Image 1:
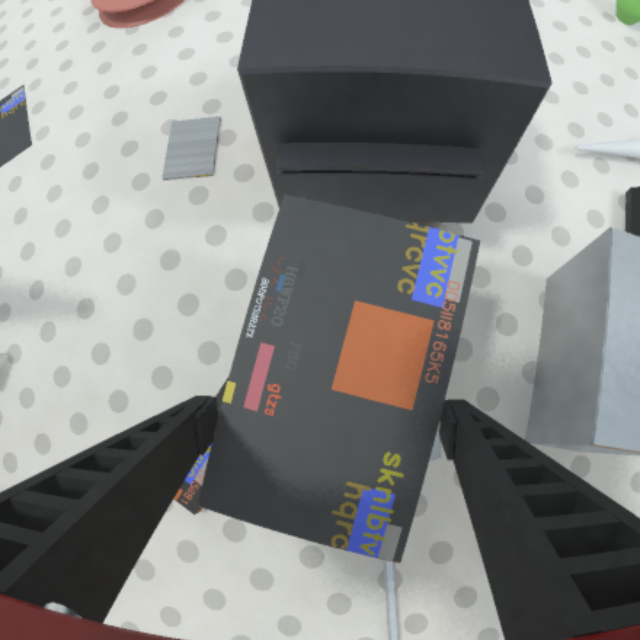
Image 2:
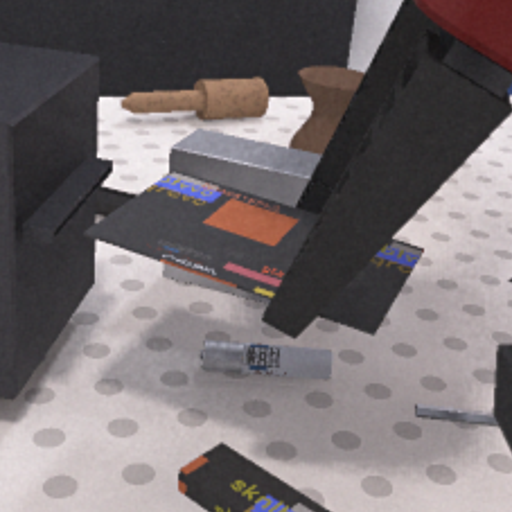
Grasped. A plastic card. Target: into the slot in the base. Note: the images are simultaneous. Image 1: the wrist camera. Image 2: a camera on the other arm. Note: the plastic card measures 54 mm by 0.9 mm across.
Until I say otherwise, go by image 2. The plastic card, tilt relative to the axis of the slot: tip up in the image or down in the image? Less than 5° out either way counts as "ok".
Up

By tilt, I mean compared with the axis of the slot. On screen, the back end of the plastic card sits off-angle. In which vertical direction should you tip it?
Up

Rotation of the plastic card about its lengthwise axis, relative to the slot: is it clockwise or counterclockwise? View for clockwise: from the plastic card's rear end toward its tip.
Counterclockwise

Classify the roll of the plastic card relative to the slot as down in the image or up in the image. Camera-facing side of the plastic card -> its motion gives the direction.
Down

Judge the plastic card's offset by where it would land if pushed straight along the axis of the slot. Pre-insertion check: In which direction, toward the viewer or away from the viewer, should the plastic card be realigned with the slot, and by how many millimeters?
Away from the viewer, 0.8 mm

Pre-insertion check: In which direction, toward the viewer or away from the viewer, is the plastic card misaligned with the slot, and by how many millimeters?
Toward the viewer, 0.8 mm

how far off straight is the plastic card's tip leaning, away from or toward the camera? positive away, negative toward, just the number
+11.6°

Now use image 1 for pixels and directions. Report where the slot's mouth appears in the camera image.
(380, 172)

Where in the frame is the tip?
(381, 215)

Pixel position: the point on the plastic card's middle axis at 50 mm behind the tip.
(331, 401)

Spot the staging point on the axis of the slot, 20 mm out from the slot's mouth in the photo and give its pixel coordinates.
(381, 237)

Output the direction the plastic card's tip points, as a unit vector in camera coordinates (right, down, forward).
[0.25, -0.96, 0.12]

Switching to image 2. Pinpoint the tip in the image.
(132, 199)

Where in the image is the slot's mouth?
(85, 198)

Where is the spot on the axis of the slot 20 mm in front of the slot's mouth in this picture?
(149, 208)

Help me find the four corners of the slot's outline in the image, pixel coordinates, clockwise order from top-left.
(111, 166), (111, 170), (54, 236), (54, 231)

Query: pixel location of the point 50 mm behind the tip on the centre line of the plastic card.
(283, 249)

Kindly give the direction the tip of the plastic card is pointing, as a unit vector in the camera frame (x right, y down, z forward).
[-0.92, -0.30, 0.25]

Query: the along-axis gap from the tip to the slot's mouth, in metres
0.0144 m

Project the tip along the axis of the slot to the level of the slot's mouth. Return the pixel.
(85, 192)

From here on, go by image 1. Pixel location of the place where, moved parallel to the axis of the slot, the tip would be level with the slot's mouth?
(381, 168)

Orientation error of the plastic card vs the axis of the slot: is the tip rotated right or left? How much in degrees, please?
Right, 14.4°

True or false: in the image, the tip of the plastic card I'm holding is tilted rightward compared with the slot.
True

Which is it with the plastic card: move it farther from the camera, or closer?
Move it farther from the camera, 2.0 mm.

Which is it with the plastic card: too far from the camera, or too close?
Too close to the camera, 2.0 mm.
